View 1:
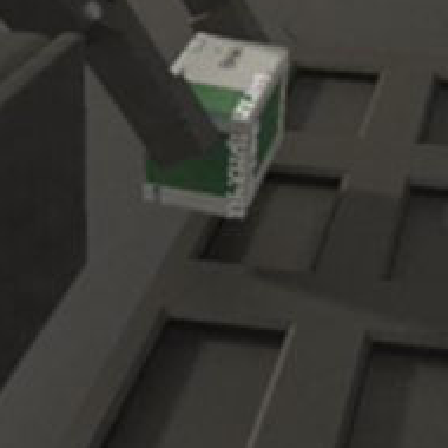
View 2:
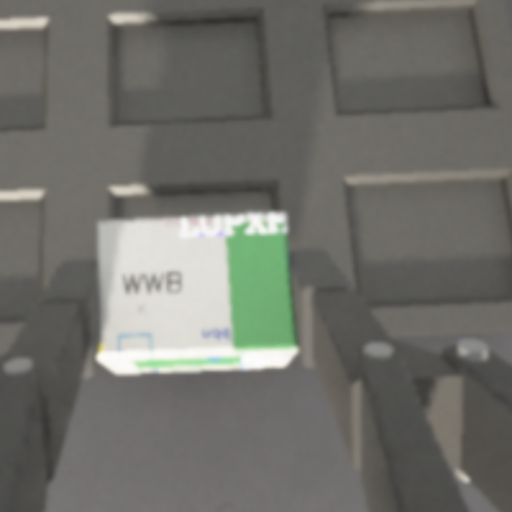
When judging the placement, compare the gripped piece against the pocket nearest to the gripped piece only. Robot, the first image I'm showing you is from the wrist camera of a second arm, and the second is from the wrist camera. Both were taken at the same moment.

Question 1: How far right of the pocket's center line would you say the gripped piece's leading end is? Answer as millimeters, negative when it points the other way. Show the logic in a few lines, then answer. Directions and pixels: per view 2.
Lower end at (197, 309), pocket at (196, 247)
Gap along the axis ≈ 13.7 mm
Pushed straight in, it lands at (197, 313)
Its miss has a component of 0.4 px right
Scale that way ≈ 3.37 px/mm
Offset = 0.4 / 3.37 = 0.1 mm
So: 0.1
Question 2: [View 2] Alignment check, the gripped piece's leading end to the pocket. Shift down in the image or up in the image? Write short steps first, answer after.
Lower end at (197, 309), pocket at (196, 247)
Gap along the axis ≈ 13.7 mm
Pushed straight in, it lands at (197, 313)
Its miss has a component of 65.6 px down in the image
Scale that way ≈ 3.43 px/mm
Offset = 65.6 / 3.43 = 19.1 mm
So: up
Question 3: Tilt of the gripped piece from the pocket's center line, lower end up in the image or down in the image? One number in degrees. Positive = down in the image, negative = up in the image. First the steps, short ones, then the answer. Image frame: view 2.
Lower end at (197, 309)
30 mm back along its center line: (194, 288)
If it were straight, that would be at (196, 301)
The difference has a component of 13.2 px up in the image
At about 4.38 px/mm, that's 13.2 / 4.38 = 3.0 mm
Its back end leans asin(3.0 / 30) = 6° that way, so its lower end points down in the image
So: 6
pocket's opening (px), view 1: (274, 211)
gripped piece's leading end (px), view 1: (216, 170)
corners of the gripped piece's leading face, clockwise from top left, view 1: (196, 127), (278, 141), (240, 218), (147, 201)
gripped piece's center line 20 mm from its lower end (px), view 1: (219, 118)
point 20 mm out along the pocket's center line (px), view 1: (272, 160)
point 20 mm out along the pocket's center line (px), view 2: (195, 236)
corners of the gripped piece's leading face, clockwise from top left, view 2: (120, 260), (269, 253), (279, 362), (120, 369)
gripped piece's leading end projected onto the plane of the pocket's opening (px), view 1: (219, 204)
